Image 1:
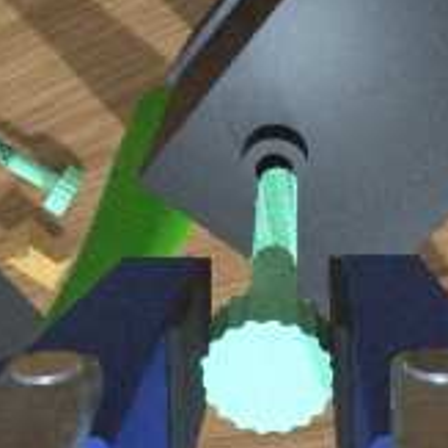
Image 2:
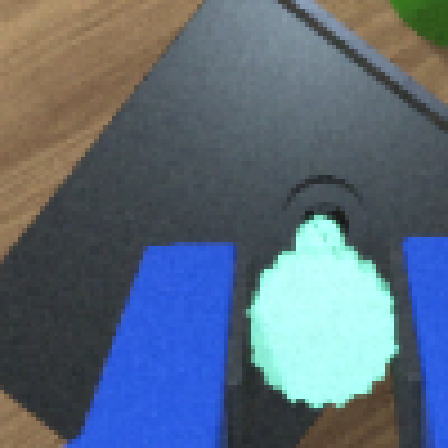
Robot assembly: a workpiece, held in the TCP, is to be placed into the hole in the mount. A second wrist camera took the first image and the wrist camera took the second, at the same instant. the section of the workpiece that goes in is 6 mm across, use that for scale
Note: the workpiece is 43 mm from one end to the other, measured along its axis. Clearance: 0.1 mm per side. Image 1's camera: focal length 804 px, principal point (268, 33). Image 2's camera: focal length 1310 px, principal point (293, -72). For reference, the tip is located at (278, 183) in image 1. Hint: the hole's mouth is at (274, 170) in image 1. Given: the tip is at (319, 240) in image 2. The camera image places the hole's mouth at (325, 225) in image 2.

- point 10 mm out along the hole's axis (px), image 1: (272, 200)
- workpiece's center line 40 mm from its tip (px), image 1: (268, 357)
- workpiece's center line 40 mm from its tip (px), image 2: (322, 321)
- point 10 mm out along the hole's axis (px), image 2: (326, 239)
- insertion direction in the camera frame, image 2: [0.01, 0.04, 1.00]
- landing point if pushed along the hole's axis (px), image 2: (319, 231)
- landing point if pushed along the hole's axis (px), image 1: (279, 166)
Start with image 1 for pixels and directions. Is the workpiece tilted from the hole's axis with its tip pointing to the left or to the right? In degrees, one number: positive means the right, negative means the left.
0
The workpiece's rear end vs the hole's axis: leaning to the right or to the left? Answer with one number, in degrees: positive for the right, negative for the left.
0
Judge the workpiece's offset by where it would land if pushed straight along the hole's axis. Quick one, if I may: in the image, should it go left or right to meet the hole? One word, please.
left
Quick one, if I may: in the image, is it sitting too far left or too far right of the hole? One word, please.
right
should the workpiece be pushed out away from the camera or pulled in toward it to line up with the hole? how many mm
pushed out away from the camera, 0.9 mm
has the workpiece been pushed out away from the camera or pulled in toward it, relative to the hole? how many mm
pulled in toward the camera, 0.9 mm
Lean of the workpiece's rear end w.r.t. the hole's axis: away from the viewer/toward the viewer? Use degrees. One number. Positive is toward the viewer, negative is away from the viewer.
0
